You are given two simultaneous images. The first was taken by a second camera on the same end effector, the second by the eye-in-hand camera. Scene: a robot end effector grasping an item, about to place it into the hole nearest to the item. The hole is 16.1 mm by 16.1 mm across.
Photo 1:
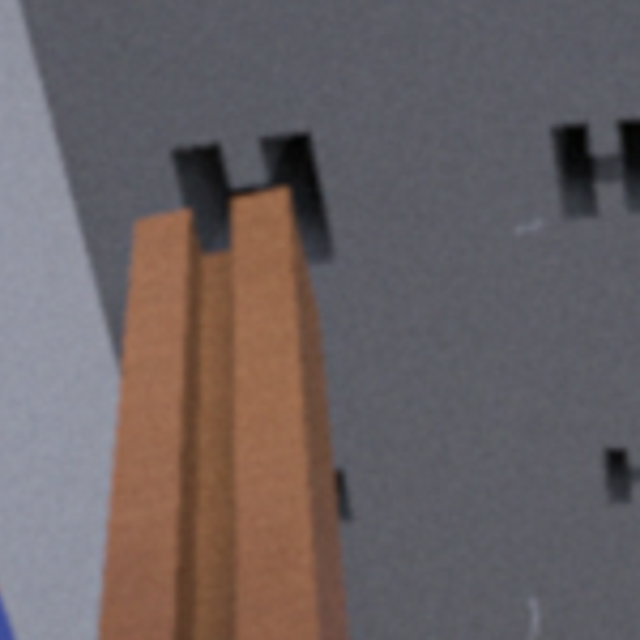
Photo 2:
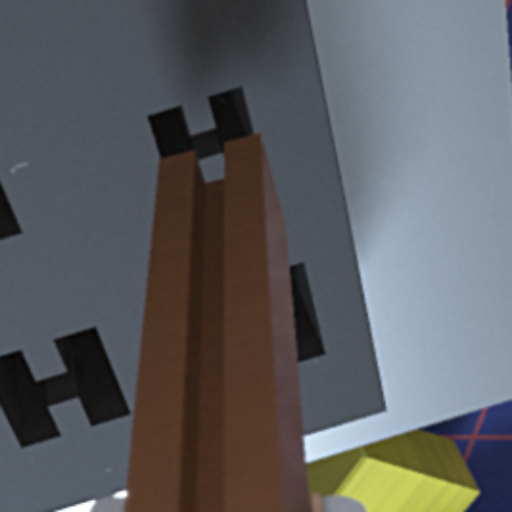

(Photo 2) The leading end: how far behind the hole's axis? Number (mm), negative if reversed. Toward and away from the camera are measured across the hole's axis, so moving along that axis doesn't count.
0.0
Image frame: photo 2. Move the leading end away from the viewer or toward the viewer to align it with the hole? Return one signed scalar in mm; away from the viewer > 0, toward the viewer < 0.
0.0
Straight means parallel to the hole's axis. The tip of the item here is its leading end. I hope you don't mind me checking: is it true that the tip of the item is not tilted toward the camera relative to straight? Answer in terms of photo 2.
Yes
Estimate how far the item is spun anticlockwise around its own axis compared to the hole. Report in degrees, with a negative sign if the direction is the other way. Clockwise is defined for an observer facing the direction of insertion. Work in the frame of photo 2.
1.7
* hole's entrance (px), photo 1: (253, 205)
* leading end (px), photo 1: (229, 265)
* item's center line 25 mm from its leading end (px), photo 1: (230, 394)
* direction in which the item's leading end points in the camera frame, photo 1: [0.00, -0.61, 0.79]
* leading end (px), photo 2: (223, 188)
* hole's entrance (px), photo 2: (206, 144)
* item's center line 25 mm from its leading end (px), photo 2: (223, 274)
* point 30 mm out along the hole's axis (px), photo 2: (241, 238)
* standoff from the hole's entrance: 15.3 mm
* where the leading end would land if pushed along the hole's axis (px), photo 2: (207, 144)
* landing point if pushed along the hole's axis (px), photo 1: (253, 205)
